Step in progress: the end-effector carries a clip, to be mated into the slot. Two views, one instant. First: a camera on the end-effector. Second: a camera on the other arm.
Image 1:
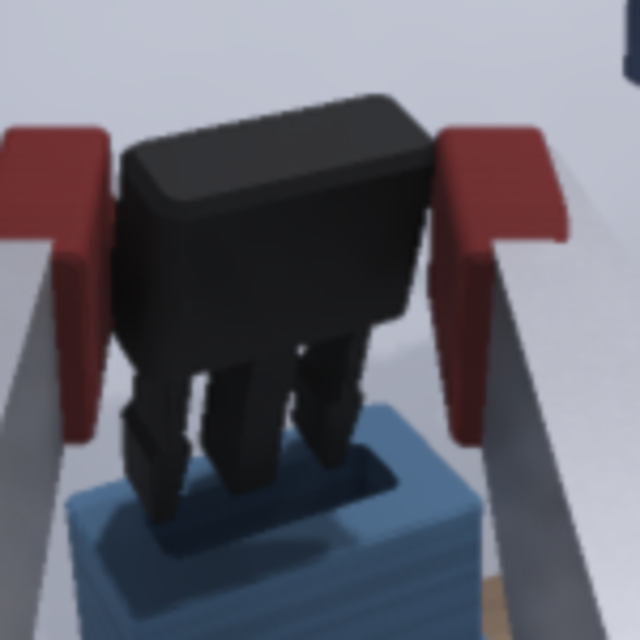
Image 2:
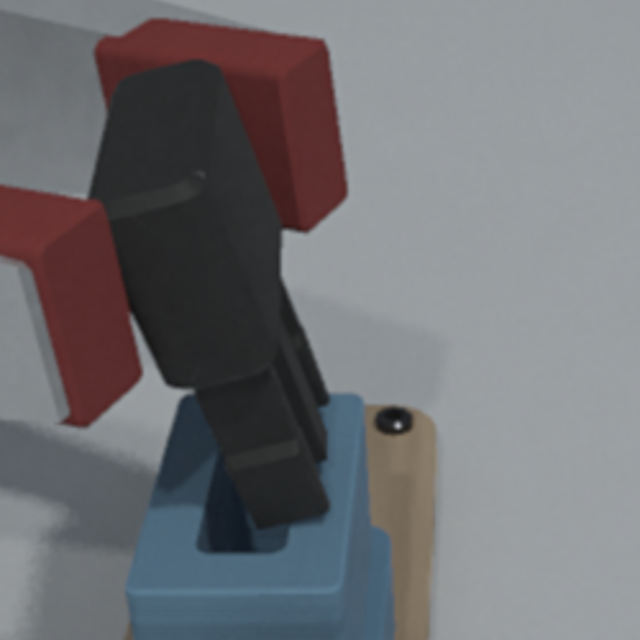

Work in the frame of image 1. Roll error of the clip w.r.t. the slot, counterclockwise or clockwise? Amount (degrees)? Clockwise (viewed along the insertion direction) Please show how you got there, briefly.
Across its bottom, its midline runs from [137, 497] to [326, 439]
Matched to the slot, that would run from [135, 492] to [330, 444]
So it's rolled about 4° counterclockwise
So: counterclockwise, 4°
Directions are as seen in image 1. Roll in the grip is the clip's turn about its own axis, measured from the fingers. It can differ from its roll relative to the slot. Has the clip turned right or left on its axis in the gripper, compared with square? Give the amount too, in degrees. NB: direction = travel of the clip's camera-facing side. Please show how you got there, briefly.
Across its bottom, its midline runs from [137, 497] to [326, 439]
Square in the fingers, that would run from [128, 457] to [340, 477]
So it's rolled about 28° right
So: right, 28°
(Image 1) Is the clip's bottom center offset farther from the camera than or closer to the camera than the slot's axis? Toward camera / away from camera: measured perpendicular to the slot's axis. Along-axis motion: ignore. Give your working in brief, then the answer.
Image 1: bottom at [235, 467], slot at [271, 497]
Image 2: bottom at [294, 459], slot at [254, 482]
Let g be the gap along the axis, d the offset away from image 1's camera, and s the offset to the right in image 1
s ≈ -3.0 mm
In image 1 it looks 2.7 mm out along the axis: 0.81 g + 0.59 d + 0.01 s = 2.7
In image 2 it looks 1.8 mm out along the axis: 0.83 g - 0.3 d - 0.48 s = 1.8
Solving: g = 1.4 mm, d = 2.7 mm
So: farther
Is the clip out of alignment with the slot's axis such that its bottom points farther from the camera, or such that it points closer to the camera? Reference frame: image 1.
farther
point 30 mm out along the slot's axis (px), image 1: [253, 184]
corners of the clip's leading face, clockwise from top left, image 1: [121, 470], [308, 414], [345, 465], [154, 526]
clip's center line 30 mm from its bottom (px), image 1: [277, 196]
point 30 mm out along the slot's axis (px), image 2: [222, 183]
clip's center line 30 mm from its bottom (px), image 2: [175, 180]
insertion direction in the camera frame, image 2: [-0.05, 0.82, 0.58]
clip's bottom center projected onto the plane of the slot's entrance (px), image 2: [295, 471]
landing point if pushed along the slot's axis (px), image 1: [236, 481]
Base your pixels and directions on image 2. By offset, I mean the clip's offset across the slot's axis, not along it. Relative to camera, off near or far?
Far
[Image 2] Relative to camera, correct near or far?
Near
